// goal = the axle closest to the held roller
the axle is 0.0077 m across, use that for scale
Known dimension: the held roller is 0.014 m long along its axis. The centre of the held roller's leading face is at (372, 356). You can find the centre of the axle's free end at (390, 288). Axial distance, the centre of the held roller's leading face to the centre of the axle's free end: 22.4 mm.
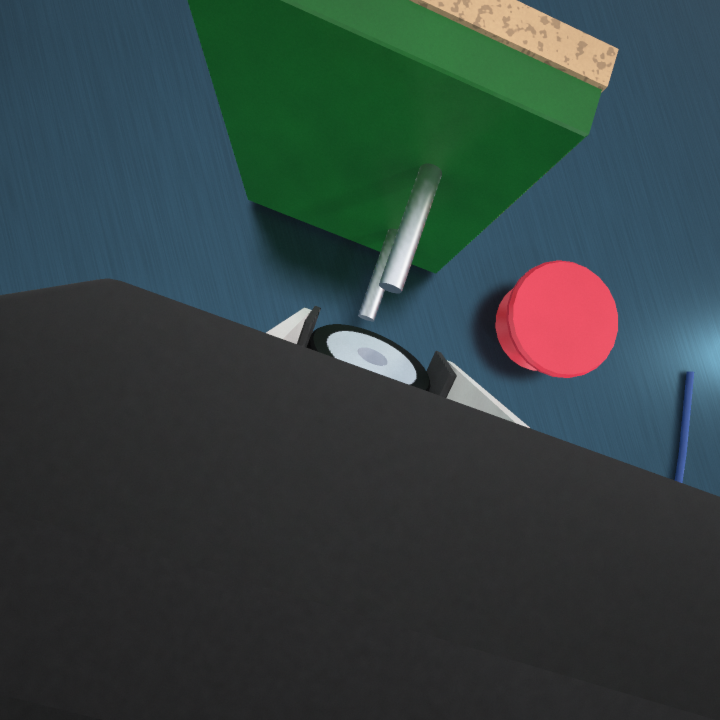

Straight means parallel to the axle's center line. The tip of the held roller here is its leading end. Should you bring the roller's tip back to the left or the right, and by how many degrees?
The left, 5°

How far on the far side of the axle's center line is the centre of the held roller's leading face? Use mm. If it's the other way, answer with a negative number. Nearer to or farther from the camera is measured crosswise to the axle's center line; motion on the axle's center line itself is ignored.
+1

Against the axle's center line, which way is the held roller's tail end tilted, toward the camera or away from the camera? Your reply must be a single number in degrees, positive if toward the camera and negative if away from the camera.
-33

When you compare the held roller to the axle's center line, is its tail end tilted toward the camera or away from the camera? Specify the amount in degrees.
33° away

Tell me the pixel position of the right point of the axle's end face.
(401, 292)

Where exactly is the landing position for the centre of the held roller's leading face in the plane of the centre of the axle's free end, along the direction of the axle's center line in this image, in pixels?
(395, 291)
